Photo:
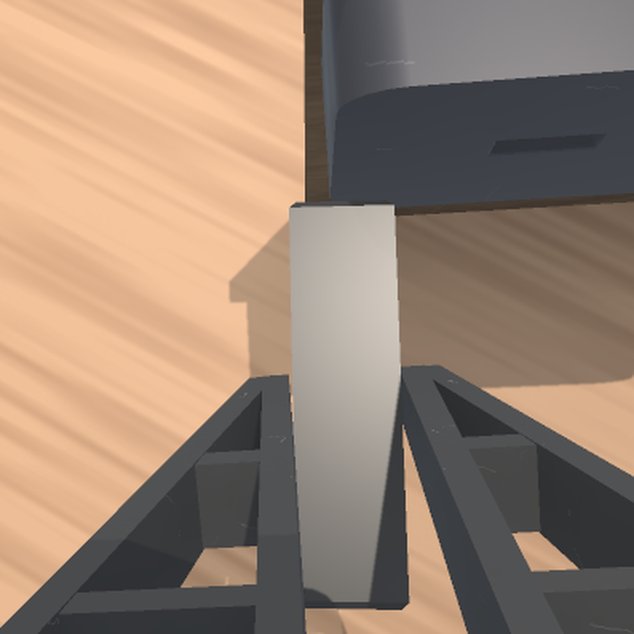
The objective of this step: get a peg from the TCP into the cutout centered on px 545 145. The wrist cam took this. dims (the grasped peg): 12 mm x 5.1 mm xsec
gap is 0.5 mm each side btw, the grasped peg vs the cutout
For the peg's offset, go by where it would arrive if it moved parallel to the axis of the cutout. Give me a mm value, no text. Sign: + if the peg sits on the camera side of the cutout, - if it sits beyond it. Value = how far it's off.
16.4
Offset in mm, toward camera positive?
16.4 mm
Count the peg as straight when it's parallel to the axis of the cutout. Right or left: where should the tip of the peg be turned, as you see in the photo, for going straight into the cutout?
left
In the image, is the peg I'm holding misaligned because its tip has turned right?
Yes
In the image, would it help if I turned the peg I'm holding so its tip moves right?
No
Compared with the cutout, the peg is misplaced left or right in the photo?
Left
